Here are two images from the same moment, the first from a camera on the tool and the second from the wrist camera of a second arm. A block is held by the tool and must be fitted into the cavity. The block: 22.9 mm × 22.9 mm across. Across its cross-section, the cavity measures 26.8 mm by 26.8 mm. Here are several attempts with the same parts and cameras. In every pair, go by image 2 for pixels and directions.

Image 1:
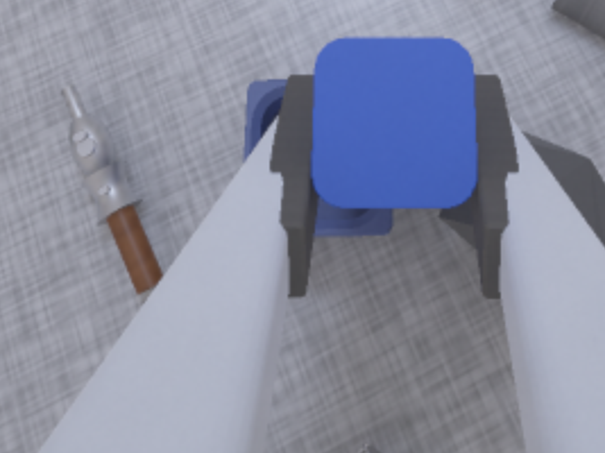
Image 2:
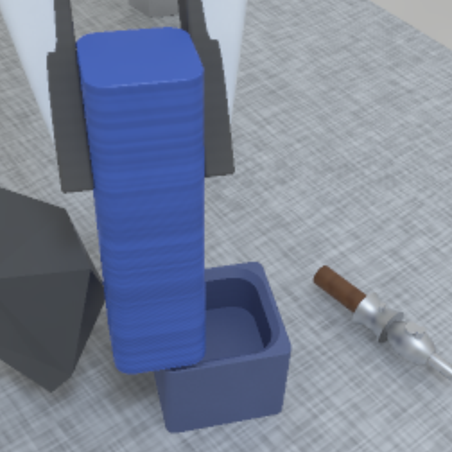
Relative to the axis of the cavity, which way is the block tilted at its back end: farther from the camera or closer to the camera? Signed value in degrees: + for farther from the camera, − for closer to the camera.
6

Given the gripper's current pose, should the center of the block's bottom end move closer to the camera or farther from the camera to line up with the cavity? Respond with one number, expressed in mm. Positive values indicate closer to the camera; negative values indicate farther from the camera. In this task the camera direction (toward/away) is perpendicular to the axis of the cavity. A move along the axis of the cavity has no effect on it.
-9.2

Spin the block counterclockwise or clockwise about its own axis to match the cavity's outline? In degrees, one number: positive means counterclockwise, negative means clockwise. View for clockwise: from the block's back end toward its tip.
1

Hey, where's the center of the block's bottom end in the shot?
[156, 337]

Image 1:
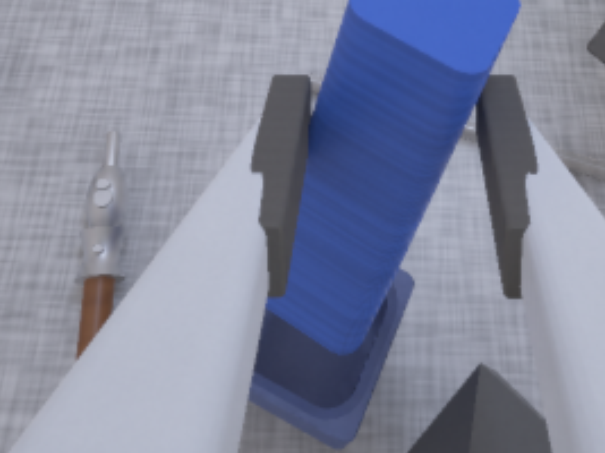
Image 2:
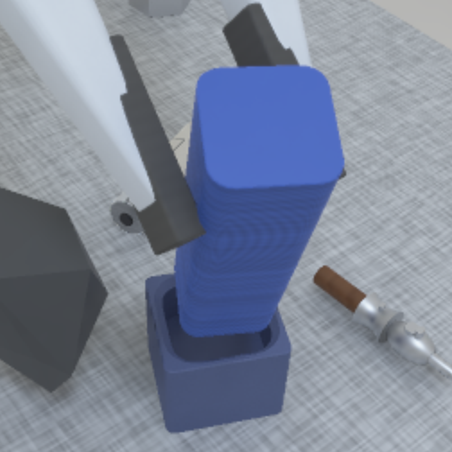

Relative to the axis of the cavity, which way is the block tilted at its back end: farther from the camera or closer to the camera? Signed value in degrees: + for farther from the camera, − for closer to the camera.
-21

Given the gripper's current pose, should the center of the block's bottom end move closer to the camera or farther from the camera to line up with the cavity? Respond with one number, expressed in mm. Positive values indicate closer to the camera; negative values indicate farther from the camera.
-4.8

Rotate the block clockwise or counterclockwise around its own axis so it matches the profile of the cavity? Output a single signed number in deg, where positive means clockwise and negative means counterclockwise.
-5

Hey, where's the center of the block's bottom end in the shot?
[222, 291]

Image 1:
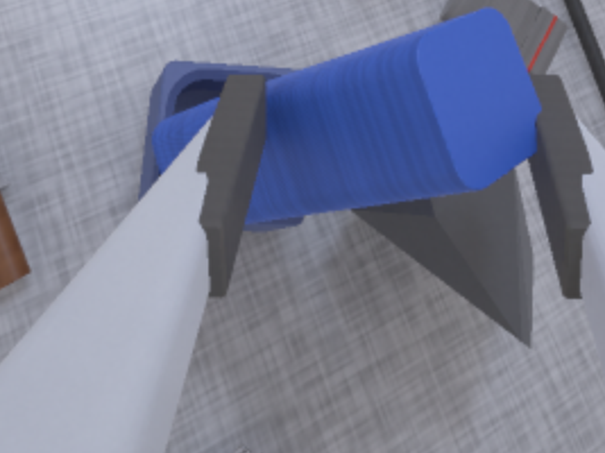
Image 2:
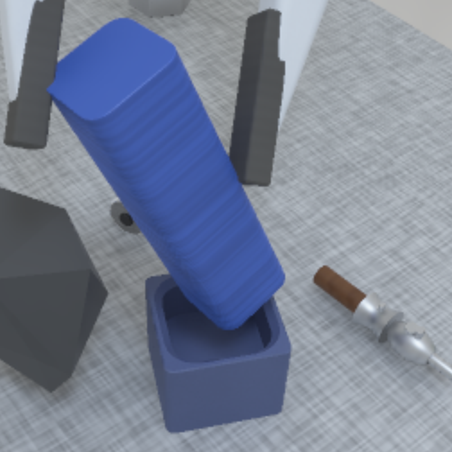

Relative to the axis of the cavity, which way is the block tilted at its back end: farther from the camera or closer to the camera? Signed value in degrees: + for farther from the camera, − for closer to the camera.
-8

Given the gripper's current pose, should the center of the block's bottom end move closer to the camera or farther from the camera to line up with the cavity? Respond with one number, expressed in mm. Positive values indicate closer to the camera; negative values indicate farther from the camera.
6.0

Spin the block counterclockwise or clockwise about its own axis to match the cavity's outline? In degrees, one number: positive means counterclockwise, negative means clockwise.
-26

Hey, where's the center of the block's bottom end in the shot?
[234, 284]
